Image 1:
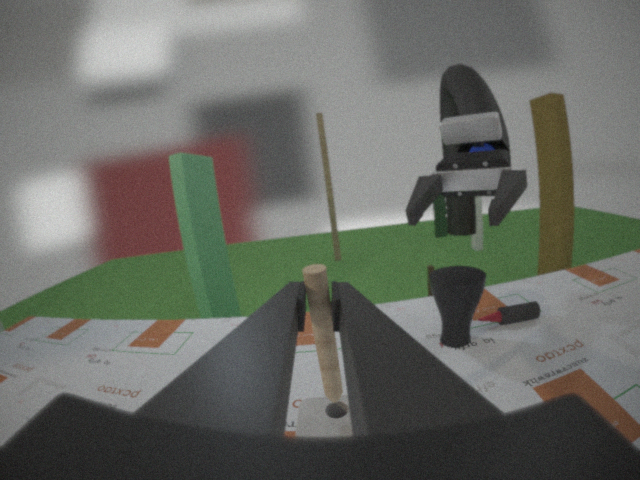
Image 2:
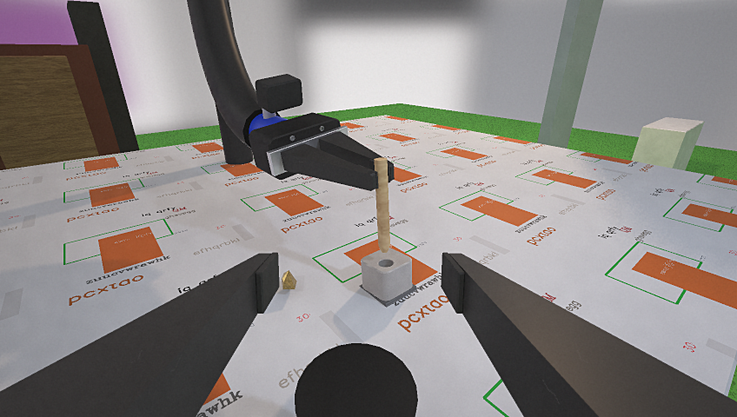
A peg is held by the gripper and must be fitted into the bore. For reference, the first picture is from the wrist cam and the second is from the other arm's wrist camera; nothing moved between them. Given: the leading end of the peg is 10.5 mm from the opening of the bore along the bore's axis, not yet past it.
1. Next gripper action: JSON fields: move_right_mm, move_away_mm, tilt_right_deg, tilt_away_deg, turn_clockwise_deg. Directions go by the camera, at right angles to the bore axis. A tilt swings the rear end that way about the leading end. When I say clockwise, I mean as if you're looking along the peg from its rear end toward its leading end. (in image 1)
{"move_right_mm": 0.3, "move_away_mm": 1.0, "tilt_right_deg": 0, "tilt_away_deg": 0, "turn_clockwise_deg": 0}
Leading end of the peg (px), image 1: (334, 399)
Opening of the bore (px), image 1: (337, 409)
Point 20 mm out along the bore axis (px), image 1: (333, 386)
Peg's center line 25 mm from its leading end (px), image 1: (329, 367)
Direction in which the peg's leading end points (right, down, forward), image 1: [0.13, 0.95, 0.28]
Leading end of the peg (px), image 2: (384, 251)
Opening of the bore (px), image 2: (385, 262)
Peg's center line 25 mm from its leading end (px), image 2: (383, 224)
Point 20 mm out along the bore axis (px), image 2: (384, 241)
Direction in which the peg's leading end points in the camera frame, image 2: [0.06, 0.94, 0.34]
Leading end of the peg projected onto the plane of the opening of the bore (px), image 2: (385, 262)
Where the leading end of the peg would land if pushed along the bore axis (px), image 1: (336, 410)
